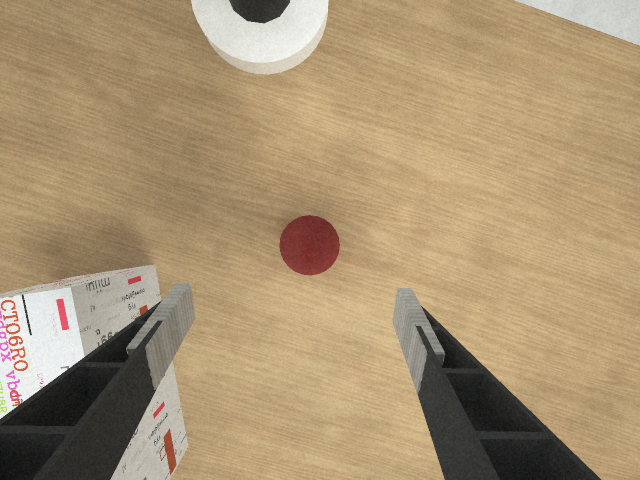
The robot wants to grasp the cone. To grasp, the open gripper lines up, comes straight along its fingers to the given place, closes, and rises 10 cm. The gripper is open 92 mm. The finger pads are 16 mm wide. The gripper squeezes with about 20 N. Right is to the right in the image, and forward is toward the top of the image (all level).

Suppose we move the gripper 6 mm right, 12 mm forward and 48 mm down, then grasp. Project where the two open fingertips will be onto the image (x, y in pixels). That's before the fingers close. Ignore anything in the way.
(232, 261) and (384, 265)

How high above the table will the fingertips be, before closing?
43 mm

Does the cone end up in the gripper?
Yes.

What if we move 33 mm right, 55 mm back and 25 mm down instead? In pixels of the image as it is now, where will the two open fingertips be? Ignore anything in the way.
(273, 389) and (441, 392)

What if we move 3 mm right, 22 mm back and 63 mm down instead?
(234, 311) and (375, 314)

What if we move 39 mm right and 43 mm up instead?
(266, 332) and (544, 338)

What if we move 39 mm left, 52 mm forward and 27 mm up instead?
(54, 176) and (308, 184)

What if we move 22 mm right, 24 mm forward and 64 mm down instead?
(262, 240) and (403, 244)

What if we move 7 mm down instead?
(199, 297) and (390, 301)

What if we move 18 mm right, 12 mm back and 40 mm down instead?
(250, 304) and (407, 307)

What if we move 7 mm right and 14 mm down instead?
(217, 294) and (400, 298)
